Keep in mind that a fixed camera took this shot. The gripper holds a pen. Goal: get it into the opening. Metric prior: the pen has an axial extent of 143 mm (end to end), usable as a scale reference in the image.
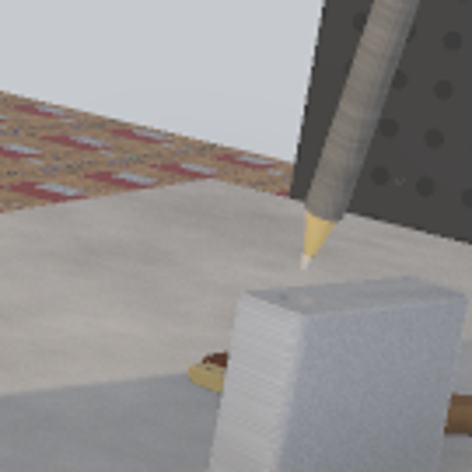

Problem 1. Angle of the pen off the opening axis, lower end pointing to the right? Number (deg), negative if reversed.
-7.9
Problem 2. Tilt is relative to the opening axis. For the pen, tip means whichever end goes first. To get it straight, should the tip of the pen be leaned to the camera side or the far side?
Lean it 15.0° to the camera side.
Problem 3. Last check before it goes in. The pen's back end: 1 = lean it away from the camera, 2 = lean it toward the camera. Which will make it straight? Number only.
1
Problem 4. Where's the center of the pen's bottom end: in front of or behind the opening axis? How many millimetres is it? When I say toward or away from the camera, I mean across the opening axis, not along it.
Can't tell exactly from this view: probably between 10 mm in front and 6 mm behind. I'd look again from closer, or from another side.
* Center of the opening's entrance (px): [299, 300]
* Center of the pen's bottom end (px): [304, 269]
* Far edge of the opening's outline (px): [299, 295]
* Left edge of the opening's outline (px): [278, 296]
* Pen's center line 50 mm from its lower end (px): [368, 83]
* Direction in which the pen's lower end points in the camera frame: [-0.31, 0.89, 0.34]
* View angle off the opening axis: 77.0°
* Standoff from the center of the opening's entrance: 8 mm
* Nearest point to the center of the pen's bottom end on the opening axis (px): [304, 268]
